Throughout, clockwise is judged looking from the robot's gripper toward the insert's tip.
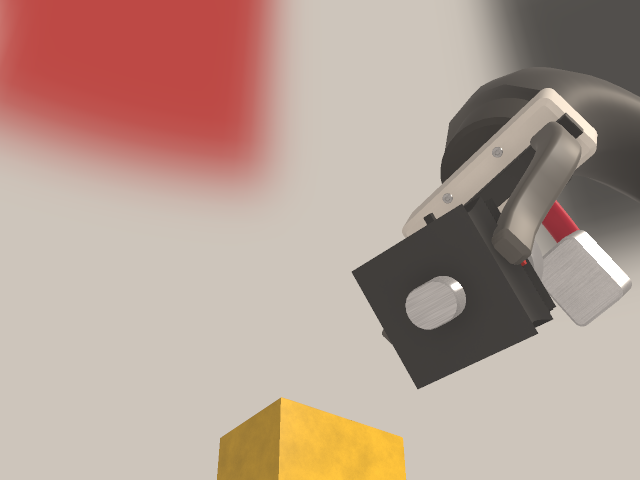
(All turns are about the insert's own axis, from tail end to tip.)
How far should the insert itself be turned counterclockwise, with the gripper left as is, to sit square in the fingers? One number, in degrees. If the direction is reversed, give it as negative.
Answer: -10
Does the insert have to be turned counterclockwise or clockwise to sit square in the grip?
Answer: clockwise
